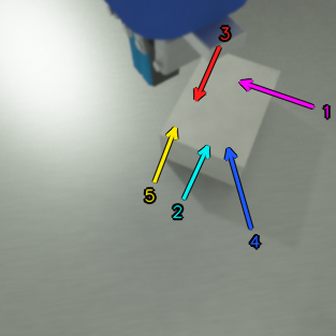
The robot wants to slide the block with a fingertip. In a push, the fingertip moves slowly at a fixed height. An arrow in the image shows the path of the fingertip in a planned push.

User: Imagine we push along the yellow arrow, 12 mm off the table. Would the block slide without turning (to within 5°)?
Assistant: No

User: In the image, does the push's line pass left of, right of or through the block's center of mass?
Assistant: Left of it

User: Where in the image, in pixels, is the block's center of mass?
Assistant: (221, 114)

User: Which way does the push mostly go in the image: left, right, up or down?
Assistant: up
